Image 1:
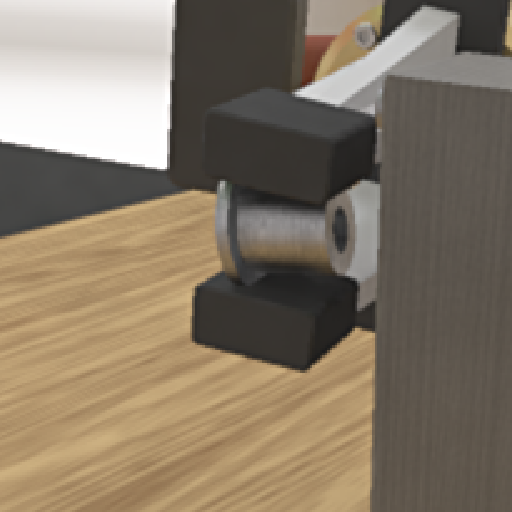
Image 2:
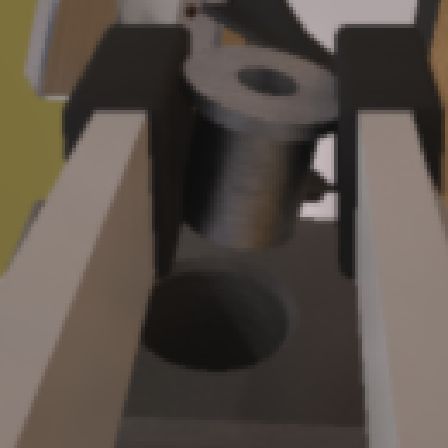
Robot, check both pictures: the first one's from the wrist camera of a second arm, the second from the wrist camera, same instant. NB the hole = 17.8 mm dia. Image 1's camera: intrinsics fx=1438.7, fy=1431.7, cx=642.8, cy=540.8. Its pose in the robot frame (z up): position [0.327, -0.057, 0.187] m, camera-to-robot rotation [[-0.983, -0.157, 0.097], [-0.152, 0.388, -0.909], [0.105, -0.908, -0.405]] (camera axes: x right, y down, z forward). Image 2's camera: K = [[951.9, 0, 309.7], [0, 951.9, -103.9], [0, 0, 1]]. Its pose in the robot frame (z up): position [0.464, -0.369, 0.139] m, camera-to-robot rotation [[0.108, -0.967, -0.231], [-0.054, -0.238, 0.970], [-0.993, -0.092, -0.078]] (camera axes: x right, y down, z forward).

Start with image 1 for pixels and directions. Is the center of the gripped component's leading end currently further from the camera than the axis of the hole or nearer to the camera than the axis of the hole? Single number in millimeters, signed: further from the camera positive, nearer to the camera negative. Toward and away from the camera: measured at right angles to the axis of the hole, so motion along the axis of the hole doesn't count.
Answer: 0.1
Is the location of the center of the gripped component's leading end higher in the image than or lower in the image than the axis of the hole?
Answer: Lower
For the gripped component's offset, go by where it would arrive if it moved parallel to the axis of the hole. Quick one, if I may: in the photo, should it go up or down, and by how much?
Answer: Up, 1.7 mm
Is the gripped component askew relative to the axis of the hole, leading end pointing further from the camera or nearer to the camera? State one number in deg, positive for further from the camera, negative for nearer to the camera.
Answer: -1.1
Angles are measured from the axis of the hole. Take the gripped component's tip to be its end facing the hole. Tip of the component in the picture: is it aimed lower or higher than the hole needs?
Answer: higher
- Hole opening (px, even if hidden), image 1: x=419, y=229
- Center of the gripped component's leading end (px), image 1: x=340, y=229
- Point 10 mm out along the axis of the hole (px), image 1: x=357, y=220
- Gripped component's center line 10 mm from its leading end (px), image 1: x=279, y=228
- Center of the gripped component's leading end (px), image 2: x=237, y=212
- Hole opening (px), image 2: x=213, y=309
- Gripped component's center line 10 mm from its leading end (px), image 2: x=256, y=133
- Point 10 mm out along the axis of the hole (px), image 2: x=220, y=233
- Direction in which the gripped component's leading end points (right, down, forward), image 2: [-0.22, 0.95, 0.21]
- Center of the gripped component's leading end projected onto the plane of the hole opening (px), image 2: x=228, y=308
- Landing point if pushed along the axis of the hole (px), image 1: x=418, y=240
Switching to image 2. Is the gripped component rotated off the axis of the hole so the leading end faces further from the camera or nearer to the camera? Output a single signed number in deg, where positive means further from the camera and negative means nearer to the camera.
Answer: -0.7
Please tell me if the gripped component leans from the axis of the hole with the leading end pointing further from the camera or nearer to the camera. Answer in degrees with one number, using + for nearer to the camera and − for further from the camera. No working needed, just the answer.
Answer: 0.7
